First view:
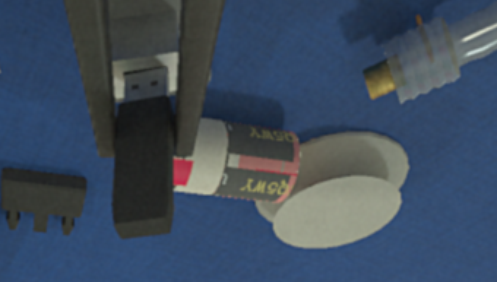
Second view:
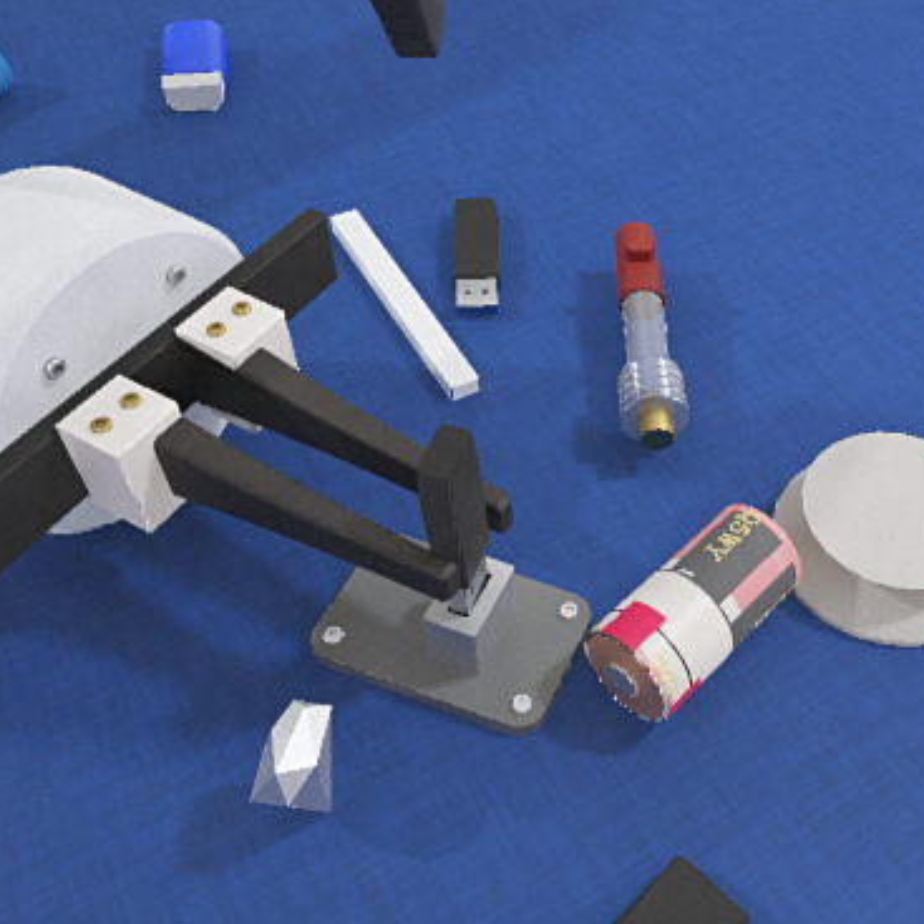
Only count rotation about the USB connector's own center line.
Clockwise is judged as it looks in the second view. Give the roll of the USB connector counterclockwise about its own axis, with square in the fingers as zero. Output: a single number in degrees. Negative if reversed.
+13.9
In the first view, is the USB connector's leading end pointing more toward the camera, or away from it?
Away
